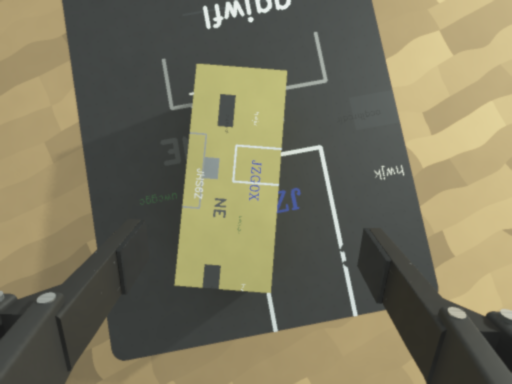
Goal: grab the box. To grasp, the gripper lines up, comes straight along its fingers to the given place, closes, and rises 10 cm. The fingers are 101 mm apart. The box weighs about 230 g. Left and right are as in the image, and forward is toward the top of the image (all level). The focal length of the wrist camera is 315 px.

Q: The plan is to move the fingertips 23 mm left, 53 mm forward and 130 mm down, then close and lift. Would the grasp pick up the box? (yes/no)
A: yes

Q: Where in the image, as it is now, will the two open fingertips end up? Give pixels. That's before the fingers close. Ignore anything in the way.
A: [173, 170] and [285, 175]

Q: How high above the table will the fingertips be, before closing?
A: 39 mm
